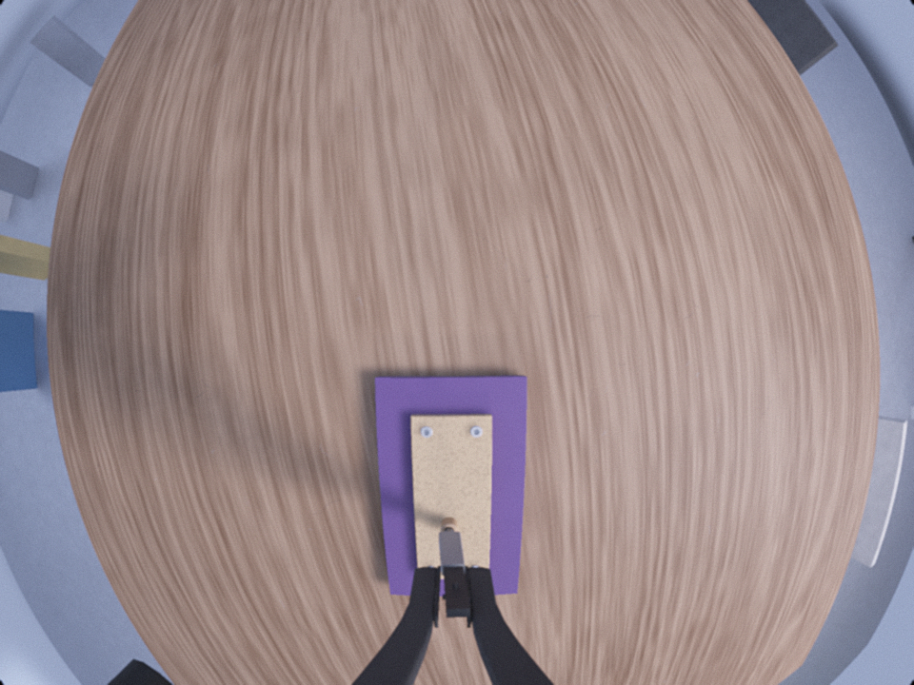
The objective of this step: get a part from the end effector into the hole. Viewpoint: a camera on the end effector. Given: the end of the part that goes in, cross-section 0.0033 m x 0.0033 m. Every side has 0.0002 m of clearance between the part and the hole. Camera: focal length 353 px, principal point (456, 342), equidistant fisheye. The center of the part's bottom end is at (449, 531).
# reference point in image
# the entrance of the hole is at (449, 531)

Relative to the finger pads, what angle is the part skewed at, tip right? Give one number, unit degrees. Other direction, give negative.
-3

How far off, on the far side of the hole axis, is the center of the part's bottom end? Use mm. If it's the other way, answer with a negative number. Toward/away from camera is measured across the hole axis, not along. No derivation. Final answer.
0

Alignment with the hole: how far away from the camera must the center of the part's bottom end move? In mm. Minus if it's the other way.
0

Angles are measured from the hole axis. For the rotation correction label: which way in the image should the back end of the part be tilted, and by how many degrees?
Left, 3°

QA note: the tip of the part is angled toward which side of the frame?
Left

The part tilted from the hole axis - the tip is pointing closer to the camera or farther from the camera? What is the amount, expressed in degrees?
4° farther

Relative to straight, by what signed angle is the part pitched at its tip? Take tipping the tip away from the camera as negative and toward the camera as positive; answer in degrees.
-4°

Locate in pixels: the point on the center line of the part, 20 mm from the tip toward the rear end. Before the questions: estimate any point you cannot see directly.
(451, 558)

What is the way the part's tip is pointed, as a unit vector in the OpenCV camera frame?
[-0.06, 0.09, 0.99]

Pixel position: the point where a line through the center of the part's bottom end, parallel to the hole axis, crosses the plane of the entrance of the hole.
(449, 531)
